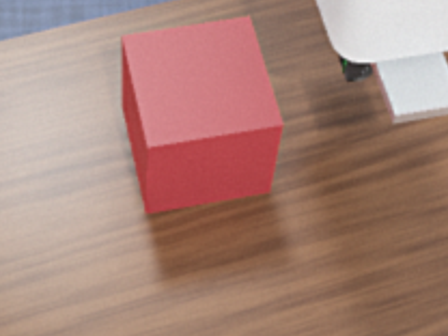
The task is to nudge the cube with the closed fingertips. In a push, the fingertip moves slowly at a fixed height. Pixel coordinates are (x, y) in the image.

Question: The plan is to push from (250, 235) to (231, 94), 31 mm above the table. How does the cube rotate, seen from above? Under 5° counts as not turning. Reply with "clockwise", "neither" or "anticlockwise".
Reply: anticlockwise
